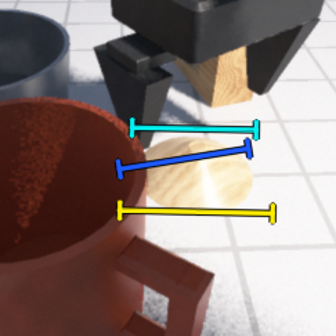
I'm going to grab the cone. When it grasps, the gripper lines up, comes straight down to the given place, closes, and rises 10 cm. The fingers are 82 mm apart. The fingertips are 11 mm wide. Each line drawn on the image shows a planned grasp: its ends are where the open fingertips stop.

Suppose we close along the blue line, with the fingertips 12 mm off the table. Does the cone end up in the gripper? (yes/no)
no
